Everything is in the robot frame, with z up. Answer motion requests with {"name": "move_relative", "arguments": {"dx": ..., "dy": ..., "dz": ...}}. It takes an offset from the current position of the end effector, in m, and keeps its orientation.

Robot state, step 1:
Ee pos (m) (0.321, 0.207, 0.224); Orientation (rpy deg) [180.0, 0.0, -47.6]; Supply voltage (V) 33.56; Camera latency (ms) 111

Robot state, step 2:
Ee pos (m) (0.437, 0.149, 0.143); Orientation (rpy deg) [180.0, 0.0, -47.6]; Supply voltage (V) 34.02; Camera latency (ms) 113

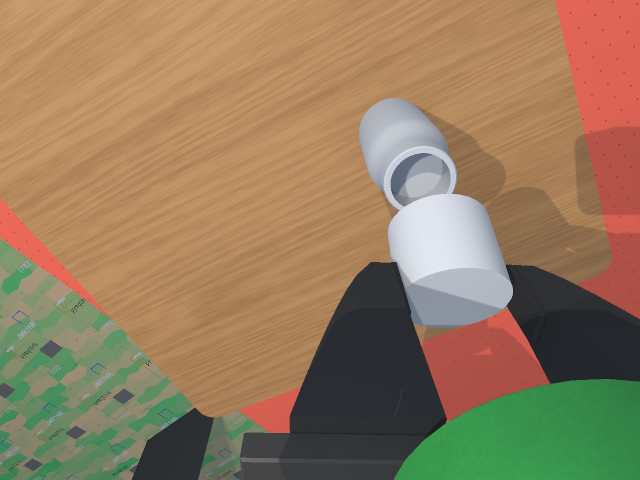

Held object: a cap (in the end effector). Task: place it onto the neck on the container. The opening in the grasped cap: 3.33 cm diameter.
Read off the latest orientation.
[180.0, 0.0, -47.6]
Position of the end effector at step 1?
(0.321, 0.207, 0.224)
